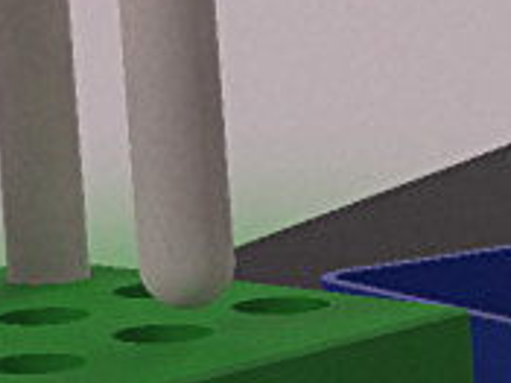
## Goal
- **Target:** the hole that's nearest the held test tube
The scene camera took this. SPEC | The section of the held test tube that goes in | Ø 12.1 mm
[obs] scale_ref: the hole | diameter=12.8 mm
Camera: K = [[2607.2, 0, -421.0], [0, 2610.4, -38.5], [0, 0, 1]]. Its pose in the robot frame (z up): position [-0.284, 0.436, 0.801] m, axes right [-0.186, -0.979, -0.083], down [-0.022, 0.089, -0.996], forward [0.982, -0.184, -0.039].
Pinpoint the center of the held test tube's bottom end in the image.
[189, 308]
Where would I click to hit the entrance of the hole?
[162, 333]
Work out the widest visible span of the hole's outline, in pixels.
100 px
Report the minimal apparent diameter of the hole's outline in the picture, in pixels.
19 px
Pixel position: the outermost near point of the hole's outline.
[162, 343]
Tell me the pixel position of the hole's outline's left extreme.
[112, 335]
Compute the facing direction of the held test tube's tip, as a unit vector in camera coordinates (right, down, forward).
[0.08, 1.00, 0.04]
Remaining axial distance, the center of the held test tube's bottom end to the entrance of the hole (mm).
3.4 mm
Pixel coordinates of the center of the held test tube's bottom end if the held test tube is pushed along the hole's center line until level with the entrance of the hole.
[191, 334]
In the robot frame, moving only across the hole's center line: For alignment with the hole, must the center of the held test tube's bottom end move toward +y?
Yes
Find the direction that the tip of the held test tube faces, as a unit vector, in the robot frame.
[0.00, 0.00, -1.00]
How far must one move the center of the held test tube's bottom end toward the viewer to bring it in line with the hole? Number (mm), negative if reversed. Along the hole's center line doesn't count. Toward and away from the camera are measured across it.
-1.6
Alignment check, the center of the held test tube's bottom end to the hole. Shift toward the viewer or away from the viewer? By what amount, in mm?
Away, 1.6 mm
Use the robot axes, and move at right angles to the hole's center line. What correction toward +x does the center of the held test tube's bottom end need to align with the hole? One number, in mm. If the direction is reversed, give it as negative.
2.9
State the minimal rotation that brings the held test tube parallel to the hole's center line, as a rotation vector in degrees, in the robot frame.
[0, 0, 0]
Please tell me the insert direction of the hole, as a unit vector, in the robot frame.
[0.00, 0.00, -1.00]
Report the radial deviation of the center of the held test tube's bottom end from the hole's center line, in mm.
4.0 mm
